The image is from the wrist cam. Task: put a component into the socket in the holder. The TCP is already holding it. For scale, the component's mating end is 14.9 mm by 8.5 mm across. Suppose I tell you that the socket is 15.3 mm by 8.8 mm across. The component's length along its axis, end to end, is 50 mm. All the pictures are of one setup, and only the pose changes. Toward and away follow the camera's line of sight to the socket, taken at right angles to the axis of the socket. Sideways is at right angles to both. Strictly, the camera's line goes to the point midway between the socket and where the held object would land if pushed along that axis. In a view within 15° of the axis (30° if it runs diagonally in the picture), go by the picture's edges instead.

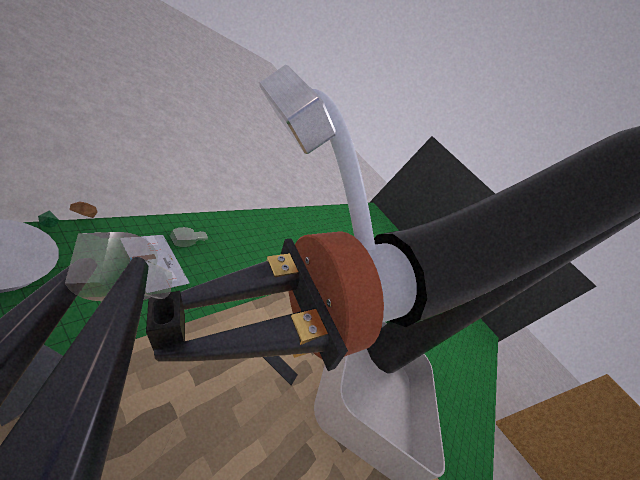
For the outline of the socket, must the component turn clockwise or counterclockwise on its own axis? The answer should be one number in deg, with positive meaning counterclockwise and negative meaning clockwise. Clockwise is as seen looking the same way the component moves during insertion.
+14
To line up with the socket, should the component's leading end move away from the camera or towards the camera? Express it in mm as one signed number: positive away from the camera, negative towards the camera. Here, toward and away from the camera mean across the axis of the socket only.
-11.8
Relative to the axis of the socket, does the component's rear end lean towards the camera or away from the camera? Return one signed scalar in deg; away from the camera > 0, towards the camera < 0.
-18
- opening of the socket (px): (163, 309)
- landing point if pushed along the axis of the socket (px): (165, 289)
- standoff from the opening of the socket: 4.2 mm

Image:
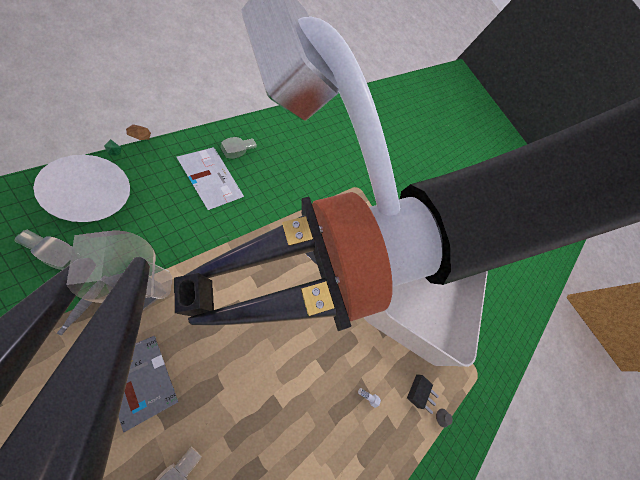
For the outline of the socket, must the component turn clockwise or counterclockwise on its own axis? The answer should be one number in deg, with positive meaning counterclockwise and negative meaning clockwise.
+3
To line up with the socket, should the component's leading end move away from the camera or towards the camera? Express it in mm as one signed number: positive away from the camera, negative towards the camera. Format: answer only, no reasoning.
-2.4
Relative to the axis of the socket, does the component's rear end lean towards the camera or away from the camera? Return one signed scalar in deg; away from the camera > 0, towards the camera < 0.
0
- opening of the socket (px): (186, 292)
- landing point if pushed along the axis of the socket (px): (182, 291)
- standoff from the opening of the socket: 21.3 mm

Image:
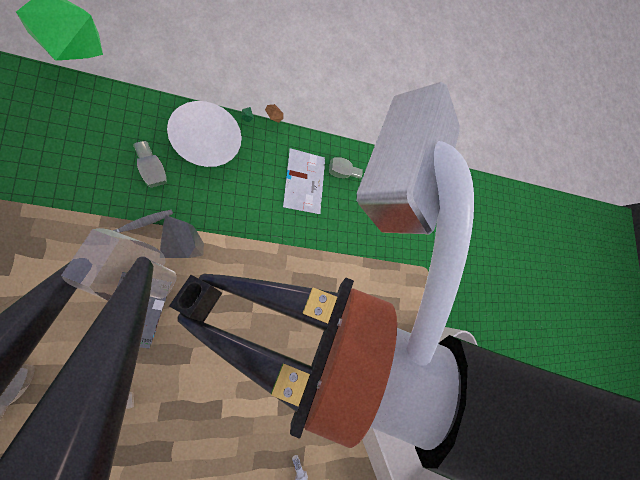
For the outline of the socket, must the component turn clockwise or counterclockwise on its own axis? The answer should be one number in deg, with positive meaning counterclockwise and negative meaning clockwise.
-6
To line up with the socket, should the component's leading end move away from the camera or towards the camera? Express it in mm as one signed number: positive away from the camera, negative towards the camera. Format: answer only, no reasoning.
-3.8
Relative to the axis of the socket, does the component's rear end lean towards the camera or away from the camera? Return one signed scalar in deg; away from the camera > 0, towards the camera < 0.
0
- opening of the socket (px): (189, 295)
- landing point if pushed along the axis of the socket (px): (183, 293)
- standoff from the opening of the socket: 21.6 mm

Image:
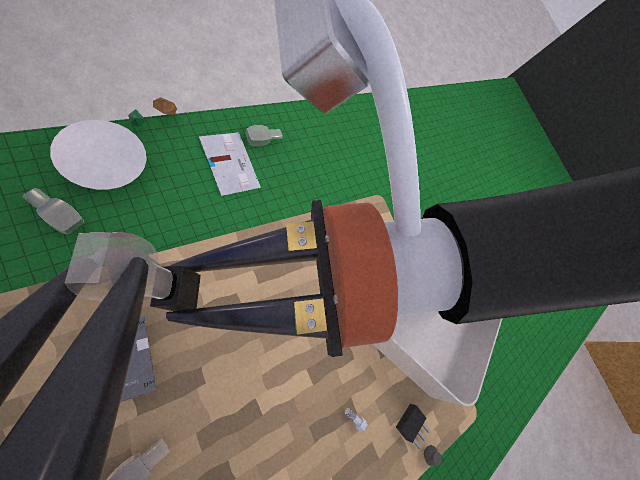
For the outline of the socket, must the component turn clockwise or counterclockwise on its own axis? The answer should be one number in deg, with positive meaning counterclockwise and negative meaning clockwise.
0
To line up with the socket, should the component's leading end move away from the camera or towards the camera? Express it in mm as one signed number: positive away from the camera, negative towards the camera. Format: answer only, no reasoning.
0.0
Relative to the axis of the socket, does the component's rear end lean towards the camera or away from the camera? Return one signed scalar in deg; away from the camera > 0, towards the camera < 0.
0
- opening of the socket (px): (166, 285)
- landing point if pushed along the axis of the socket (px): (166, 285)
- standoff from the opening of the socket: 3.2 mm

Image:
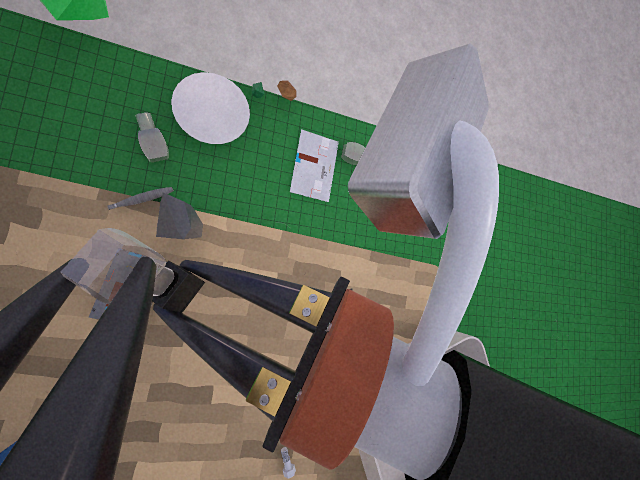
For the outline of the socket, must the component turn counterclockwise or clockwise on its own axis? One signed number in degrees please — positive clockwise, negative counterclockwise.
+1
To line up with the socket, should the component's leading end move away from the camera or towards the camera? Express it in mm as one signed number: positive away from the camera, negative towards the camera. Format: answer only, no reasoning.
+0.1
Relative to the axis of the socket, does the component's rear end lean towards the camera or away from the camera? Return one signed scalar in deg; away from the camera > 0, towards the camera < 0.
-3
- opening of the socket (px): (165, 283)
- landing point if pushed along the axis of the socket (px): (165, 283)
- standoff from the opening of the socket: 3.1 mm

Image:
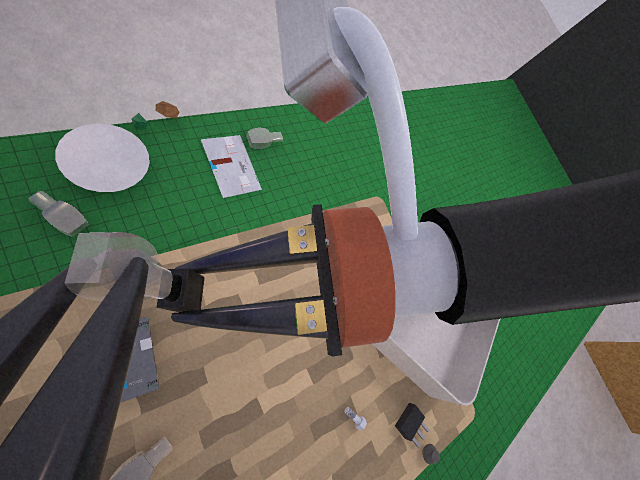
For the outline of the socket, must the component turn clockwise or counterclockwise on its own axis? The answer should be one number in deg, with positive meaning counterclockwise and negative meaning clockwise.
0
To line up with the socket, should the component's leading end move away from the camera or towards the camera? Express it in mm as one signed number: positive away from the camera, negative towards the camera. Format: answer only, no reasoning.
0.0
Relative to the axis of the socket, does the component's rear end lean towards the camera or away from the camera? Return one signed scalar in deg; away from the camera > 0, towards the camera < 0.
0
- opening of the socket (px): (172, 287)
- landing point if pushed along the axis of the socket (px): (172, 287)
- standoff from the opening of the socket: 9.0 mm

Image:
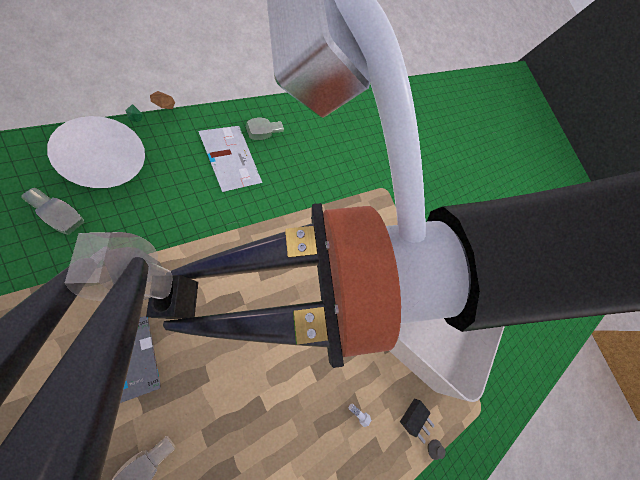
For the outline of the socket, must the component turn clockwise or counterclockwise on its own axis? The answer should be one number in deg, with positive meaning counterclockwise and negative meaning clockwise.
0
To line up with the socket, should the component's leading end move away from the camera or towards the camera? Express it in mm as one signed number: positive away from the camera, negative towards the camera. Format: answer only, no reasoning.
-1.2
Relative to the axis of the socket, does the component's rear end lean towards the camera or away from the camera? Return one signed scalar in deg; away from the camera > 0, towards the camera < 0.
-1
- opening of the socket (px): (162, 295)
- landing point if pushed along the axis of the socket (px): (164, 284)
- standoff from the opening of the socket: 0.7 mm

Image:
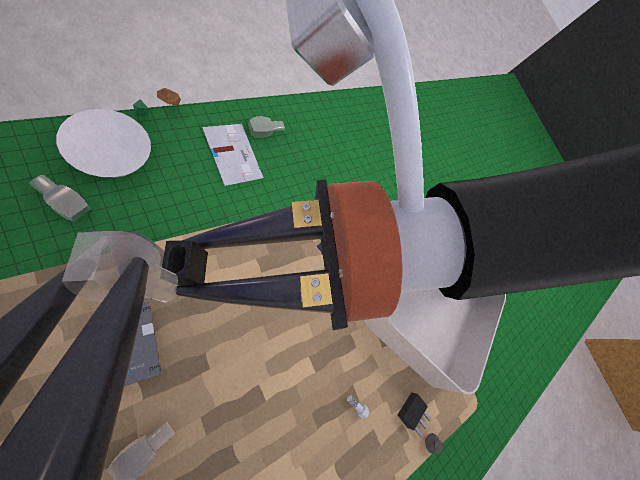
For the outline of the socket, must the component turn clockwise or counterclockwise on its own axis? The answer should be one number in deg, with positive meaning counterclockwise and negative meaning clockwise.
0
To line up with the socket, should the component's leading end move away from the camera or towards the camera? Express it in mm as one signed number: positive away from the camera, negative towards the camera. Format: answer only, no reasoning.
+6.5
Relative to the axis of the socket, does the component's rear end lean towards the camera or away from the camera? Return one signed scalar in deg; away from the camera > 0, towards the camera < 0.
+6
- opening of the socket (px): (176, 258)
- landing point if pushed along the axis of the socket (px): (171, 288)
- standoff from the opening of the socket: 2.3 mm
